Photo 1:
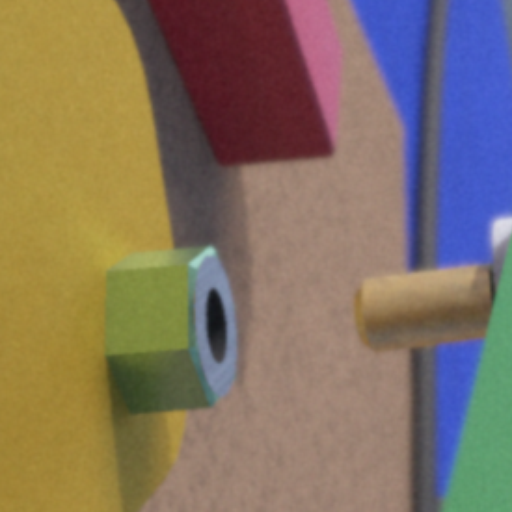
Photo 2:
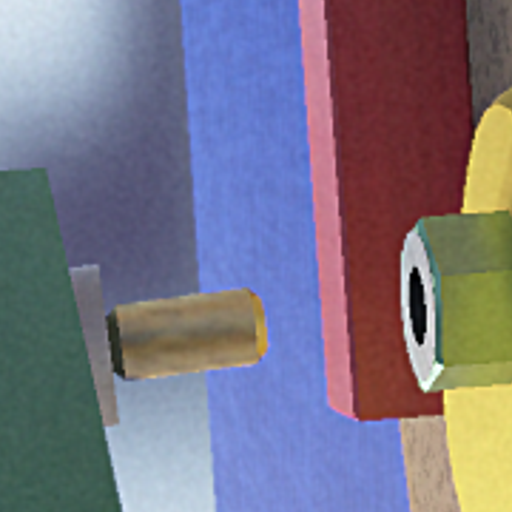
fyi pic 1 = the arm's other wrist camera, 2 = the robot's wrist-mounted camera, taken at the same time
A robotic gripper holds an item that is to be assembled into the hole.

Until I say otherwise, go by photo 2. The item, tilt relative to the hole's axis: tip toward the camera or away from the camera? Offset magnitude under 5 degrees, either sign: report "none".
none

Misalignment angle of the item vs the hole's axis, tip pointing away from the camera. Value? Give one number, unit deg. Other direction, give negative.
-1

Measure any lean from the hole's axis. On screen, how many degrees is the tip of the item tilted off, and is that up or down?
3°, up

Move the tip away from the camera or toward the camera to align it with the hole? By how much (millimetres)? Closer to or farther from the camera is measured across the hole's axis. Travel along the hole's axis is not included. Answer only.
away, 0.6 mm

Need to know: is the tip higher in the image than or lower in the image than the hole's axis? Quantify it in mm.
lower, 0.3 mm
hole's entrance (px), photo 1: (216, 325)
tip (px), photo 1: (360, 317)
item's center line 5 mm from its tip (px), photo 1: (426, 308)
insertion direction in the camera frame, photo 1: [-1.00, 0.08, 0.06]
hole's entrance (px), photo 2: (417, 306)
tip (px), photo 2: (263, 324)
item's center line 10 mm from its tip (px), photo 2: (123, 343)
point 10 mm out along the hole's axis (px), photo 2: (275, 318)
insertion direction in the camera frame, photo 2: [1.00, -0.08, -0.06]
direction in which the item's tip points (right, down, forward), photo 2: [0.99, -0.13, -0.08]
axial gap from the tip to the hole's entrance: 11.0 mm
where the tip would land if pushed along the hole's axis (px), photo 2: (420, 310)
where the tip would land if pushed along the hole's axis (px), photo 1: (214, 329)

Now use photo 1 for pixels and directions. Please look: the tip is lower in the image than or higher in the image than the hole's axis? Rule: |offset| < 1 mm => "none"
none

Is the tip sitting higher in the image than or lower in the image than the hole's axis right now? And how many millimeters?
lower, 0.3 mm
